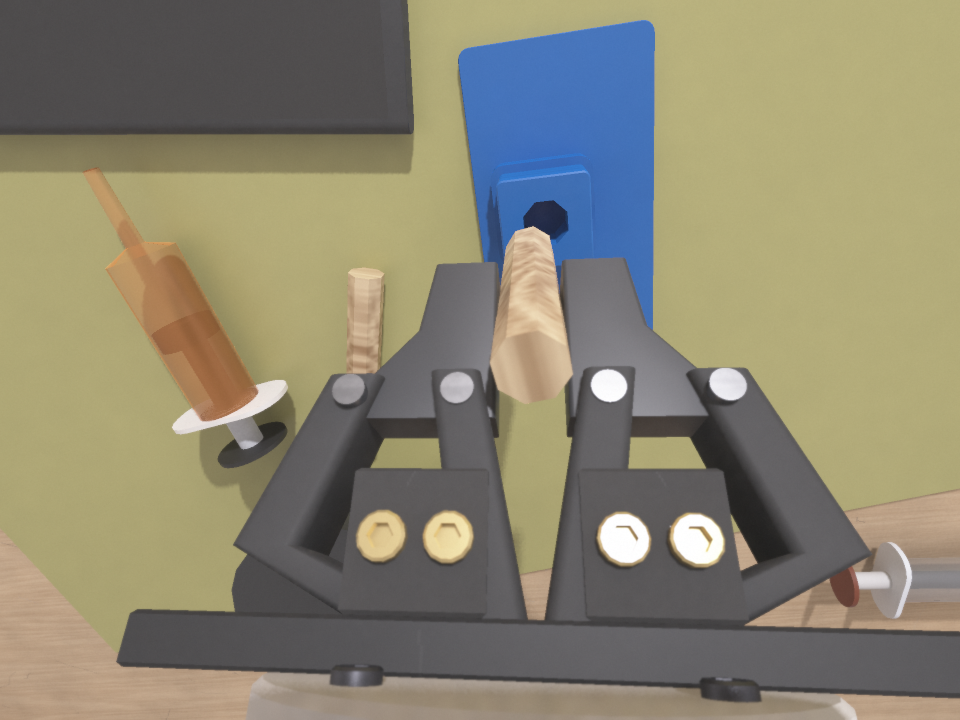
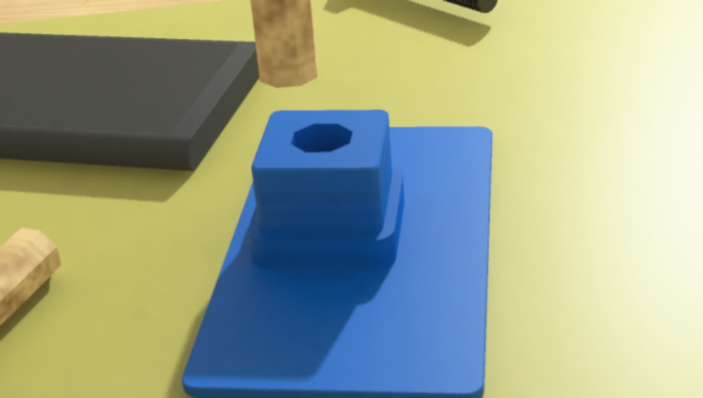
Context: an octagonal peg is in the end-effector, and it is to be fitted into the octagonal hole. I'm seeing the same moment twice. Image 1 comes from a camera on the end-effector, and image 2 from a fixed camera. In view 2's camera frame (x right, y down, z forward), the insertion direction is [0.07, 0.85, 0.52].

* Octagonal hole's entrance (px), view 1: (545, 223)
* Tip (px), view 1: (529, 250)
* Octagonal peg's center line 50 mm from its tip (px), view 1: (531, 343)
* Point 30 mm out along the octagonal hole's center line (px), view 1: (550, 257)
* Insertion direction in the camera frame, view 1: [0.08, -0.44, 0.90]
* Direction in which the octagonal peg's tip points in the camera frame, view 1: [0.08, -0.44, 0.90]
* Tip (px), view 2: (289, 74)
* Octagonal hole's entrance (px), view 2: (321, 137)
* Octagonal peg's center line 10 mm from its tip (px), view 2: (283, 19)
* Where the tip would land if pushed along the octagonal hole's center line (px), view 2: (296, 144)
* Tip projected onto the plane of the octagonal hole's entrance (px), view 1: (529, 235)
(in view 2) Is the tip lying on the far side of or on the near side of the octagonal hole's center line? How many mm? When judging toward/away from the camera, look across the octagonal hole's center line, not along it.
Near side, 1.6 mm
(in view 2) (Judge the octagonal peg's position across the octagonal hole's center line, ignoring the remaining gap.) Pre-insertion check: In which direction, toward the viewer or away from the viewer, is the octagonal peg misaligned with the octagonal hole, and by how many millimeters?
Toward the viewer, 1.6 mm
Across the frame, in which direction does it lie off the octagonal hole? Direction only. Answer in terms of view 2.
left
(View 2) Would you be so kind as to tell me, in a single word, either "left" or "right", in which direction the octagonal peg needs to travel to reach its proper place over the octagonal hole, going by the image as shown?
right
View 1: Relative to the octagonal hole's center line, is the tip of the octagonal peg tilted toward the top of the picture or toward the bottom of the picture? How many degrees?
0.0 deg
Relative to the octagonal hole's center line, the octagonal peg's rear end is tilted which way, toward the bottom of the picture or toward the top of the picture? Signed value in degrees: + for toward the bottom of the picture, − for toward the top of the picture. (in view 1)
0.0
